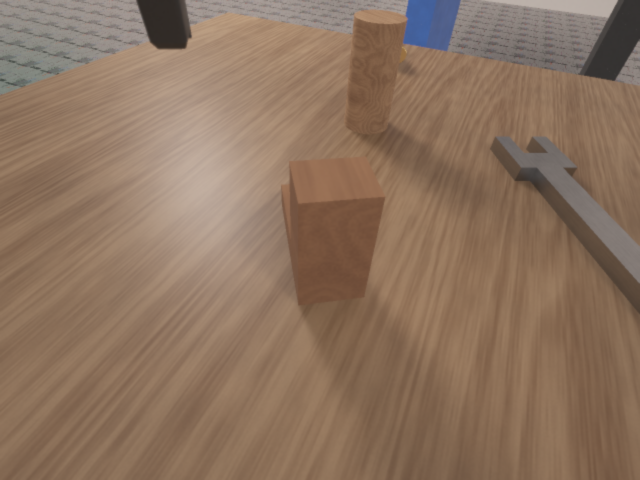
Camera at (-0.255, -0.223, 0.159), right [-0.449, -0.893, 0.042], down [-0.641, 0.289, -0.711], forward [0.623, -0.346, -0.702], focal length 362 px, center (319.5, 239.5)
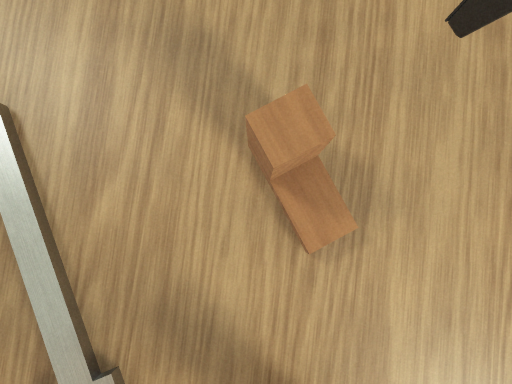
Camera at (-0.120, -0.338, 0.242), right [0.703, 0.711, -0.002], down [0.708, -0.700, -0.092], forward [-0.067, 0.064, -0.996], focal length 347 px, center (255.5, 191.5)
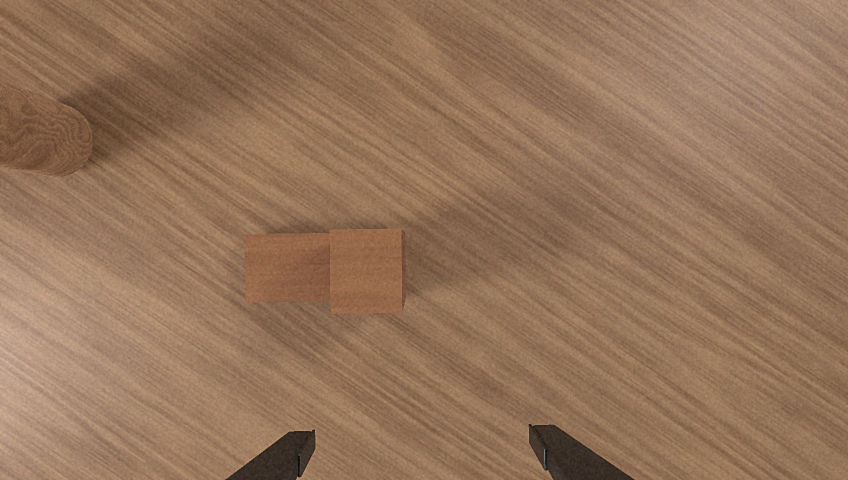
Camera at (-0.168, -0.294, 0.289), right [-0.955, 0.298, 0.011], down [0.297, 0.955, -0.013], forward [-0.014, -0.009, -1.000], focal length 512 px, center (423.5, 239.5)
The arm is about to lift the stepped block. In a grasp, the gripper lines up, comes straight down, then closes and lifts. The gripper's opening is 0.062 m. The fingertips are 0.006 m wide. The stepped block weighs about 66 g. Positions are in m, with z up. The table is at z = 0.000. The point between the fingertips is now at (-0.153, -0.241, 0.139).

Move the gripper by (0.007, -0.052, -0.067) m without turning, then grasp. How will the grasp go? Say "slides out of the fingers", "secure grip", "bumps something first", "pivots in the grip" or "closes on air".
closes on air
